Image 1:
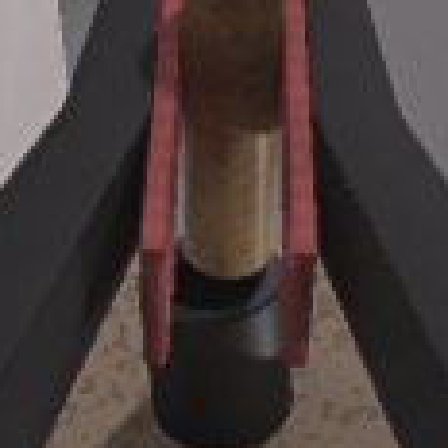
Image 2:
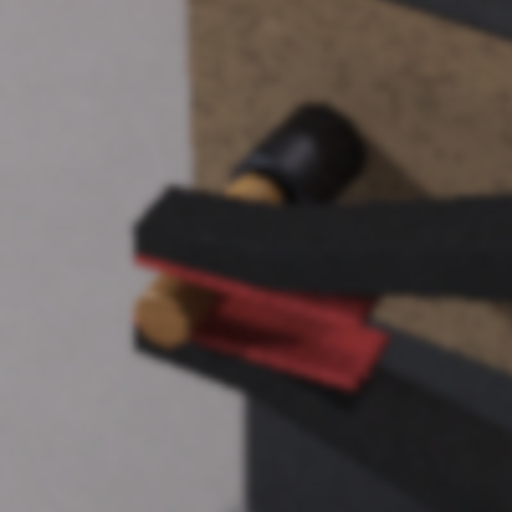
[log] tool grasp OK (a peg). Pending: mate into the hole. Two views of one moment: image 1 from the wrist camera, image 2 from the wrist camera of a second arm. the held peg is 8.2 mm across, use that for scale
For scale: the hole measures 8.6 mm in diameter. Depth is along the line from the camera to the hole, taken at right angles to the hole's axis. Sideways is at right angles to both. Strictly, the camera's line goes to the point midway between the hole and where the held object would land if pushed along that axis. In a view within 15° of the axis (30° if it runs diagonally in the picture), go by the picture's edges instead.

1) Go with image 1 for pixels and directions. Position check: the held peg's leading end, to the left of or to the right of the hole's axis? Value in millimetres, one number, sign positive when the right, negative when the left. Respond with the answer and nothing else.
2
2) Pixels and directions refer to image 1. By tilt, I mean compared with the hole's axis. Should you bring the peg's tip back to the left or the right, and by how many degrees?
The right, 4°
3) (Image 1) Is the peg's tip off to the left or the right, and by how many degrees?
The left, 4°
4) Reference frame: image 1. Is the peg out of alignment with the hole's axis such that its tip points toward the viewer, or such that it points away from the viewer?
away
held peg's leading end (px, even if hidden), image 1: (227, 247)
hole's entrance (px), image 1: (210, 273)
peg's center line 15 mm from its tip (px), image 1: (230, 124)
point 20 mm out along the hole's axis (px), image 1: (193, 90)
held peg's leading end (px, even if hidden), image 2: (258, 201)
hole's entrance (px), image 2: (269, 200)
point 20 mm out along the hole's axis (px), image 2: (191, 277)
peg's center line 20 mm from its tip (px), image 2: (197, 275)
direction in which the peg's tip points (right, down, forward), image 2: [0.39, -0.58, 0.72]
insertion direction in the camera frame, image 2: [0.52, -0.59, 0.61]
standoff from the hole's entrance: 3 mm
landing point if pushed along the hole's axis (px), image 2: (269, 190)
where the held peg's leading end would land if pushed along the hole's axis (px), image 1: (230, 273)
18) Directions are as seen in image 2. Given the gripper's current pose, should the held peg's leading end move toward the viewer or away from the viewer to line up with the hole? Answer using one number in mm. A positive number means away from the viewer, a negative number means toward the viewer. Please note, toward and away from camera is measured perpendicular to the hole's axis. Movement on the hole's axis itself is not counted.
1
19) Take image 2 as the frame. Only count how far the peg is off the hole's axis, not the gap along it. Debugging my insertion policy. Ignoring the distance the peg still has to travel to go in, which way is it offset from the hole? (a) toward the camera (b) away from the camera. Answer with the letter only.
a
